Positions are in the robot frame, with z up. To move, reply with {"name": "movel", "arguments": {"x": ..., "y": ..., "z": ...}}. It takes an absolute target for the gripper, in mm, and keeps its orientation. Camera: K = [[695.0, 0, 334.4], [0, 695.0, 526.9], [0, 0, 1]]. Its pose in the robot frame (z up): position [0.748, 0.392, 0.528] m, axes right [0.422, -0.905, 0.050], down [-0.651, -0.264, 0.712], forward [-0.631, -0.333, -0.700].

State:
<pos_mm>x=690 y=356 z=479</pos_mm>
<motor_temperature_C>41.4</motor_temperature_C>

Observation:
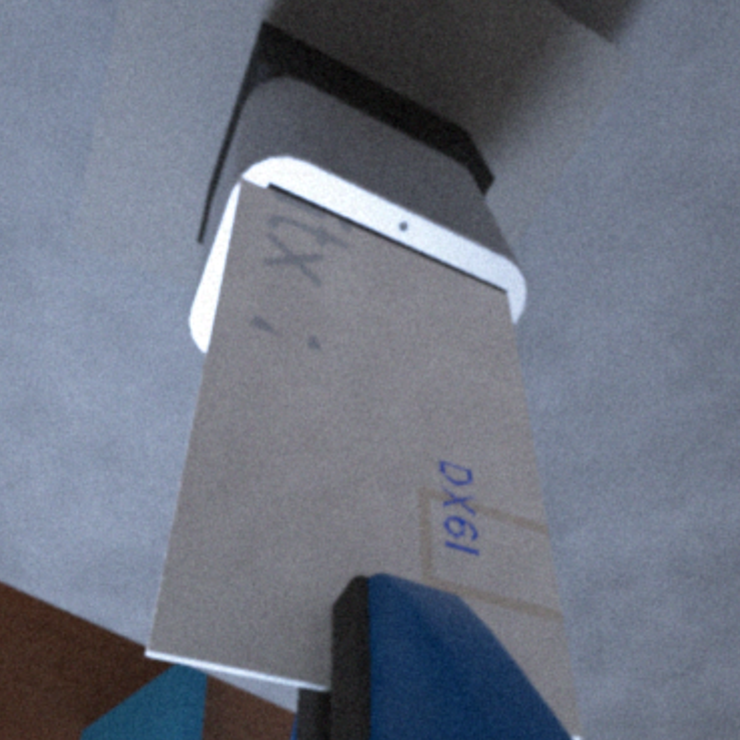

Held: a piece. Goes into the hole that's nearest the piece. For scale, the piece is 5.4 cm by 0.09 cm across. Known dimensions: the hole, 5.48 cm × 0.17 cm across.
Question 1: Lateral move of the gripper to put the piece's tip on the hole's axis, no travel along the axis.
{"name": "movel", "arguments": {"x": 686, "y": 350, "z": 479}}
